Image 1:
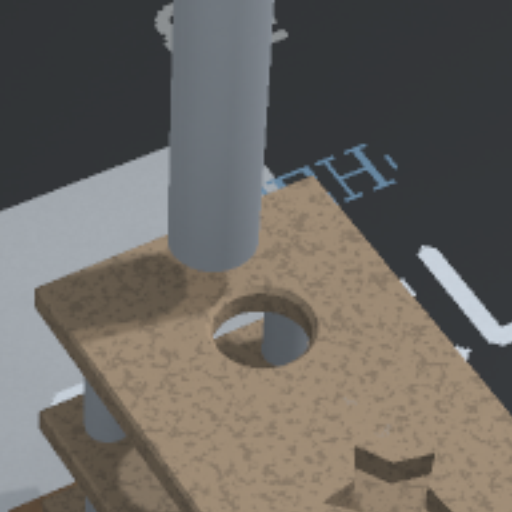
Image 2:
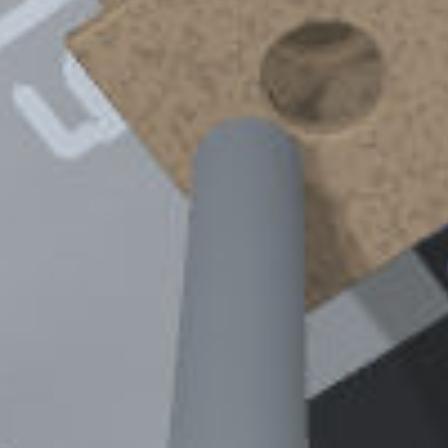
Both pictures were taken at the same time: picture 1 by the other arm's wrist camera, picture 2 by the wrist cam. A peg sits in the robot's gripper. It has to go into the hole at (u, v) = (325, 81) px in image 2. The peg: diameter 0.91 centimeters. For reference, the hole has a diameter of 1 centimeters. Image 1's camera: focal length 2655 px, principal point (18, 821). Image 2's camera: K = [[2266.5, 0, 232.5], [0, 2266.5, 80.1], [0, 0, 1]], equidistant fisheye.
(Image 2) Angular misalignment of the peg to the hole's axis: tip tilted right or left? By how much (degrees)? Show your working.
Tip at (248, 167)
30 mm back along its center line: (242, 335)
If it were straight, that would be at (250, 335)
The difference has a component of 8.3 px left
At about 14.02 px/mm, that's 8.3 / 14.02 = 0.6 mm
Its back end leans asin(0.6 / 30) = 1° that way, so its tip points right
Final answer: right, 1°
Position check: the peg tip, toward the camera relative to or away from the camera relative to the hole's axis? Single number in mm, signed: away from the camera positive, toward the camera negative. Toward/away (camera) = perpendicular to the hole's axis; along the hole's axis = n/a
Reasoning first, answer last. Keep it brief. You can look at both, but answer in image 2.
Image 2: tip at (248, 167), hole at (325, 81)
Image 1: tip at (213, 239), hole at (262, 326)
Let g be the gap along the axis, d the offset away from image 2's camera, and s the offset to the right in image 2
s ≈ -6.9 mm
In image 2 it looks 6.4 mm out along the axis: 0.37 g + 0.93 d + 0.05 s = 6.4
In image 1 it looks 8.3 mm out along the axis: 0.68 g - 0.01 d - 0.73 s = 8.3
Solving: g = 4.9 mm, d = 5.3 mm
Final answer: 5.3
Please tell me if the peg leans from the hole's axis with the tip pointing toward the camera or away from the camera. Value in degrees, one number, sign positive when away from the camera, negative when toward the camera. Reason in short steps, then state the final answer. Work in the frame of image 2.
Tip at (248, 167)
30 mm back along its center line: (242, 335)
If it were straight, that would be at (250, 335)
The difference has a component of 0.2 px toward the camera
At about 12.39 px/mm, that's 0.2 / 12.39 = 0.0 mm
Its back end leans asin(0.0 / 30) = 0° that way
Final answer: 0
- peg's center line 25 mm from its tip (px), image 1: (221, 39)
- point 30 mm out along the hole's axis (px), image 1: (277, 96)
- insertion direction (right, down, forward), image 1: [0.03, 0.53, 0.84]
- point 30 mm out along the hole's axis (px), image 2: (341, 232)
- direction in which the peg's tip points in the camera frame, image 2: [0.02, -0.36, 0.93]
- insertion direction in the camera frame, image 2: [0.00, -0.36, 0.93]
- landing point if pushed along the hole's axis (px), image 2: (247, 144)
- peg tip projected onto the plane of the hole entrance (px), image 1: (211, 273)
